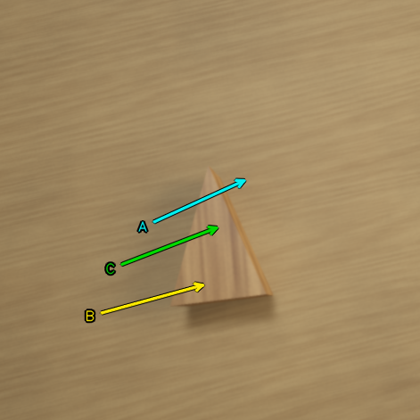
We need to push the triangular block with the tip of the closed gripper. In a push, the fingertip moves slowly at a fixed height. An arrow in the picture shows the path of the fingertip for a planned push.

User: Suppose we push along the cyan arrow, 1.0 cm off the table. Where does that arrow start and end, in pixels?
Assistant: From [154, 221] to [244, 180]

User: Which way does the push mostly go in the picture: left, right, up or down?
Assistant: right

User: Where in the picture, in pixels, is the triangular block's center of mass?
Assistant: [221, 256]

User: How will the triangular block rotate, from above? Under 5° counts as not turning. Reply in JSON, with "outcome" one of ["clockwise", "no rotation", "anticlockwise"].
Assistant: {"outcome": "clockwise"}
